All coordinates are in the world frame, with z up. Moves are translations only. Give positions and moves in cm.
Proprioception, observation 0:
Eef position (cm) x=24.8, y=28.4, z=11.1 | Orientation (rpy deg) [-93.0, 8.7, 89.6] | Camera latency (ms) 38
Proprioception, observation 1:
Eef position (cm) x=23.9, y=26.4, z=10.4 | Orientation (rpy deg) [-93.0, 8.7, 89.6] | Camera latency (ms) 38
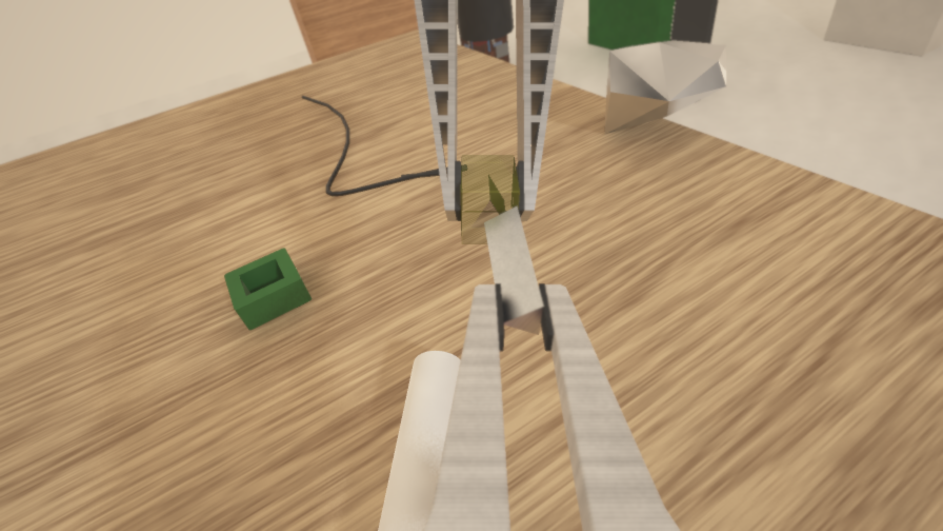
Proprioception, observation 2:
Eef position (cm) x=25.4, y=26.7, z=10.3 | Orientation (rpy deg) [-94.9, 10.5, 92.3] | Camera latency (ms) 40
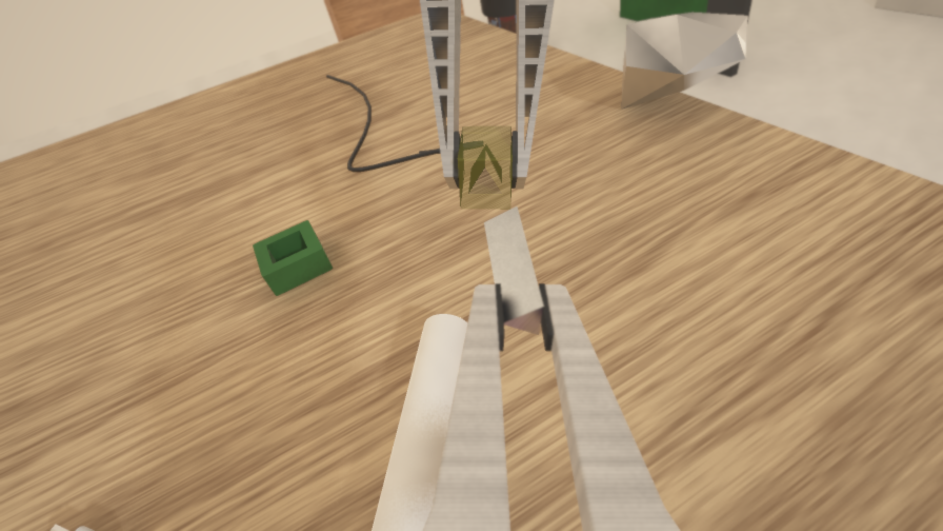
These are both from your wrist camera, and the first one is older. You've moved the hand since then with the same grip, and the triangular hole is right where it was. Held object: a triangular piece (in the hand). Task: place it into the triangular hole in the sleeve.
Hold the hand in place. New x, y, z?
x=25.4, y=26.7, z=10.3
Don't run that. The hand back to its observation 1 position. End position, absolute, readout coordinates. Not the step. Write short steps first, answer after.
Now at x=25.4, y=26.7, z=10.3
Move by x=-1.5, y=-0.3, z=0.1
x: 25.4 - 1.5 = 23.9
y: 26.7 - 0.3 = 26.4
z: 10.3 + 0.1 = 10.4
So: x=23.9, y=26.4, z=10.4
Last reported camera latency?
40 ms
